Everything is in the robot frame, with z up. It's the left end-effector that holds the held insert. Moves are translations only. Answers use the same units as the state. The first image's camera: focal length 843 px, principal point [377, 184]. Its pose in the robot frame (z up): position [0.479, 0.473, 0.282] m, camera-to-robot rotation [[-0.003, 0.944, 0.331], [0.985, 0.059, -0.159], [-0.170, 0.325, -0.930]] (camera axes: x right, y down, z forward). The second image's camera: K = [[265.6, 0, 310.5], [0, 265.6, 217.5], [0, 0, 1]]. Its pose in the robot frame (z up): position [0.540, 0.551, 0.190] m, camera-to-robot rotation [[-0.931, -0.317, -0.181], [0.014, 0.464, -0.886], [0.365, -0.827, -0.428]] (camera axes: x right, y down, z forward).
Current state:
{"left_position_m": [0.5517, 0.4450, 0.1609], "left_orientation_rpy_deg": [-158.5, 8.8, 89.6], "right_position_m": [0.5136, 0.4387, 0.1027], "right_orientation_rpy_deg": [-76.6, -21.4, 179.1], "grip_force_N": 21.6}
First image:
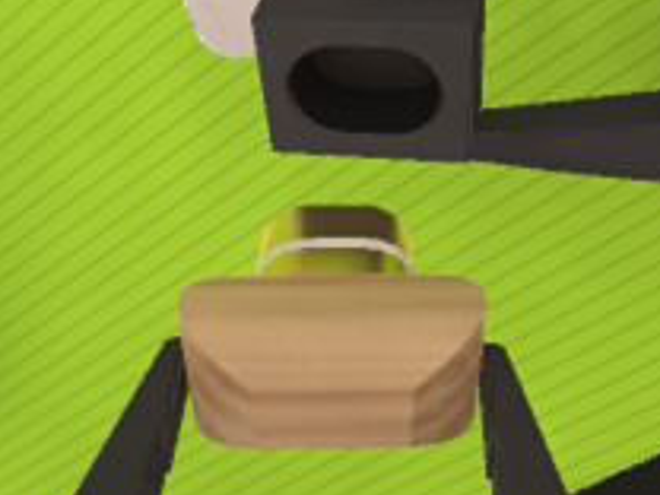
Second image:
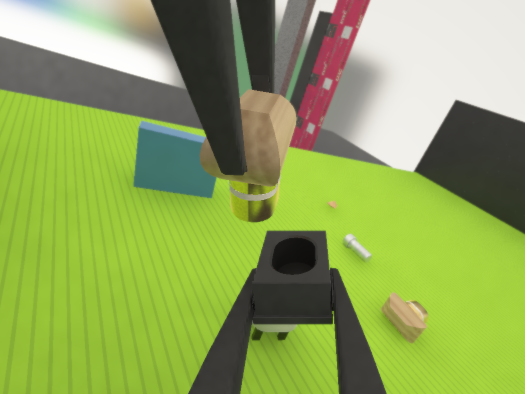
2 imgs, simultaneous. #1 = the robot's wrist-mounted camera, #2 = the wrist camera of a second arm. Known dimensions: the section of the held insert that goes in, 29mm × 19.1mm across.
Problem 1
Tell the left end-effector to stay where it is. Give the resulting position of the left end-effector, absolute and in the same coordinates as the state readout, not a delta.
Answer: [0.5517, 0.4450, 0.1609]
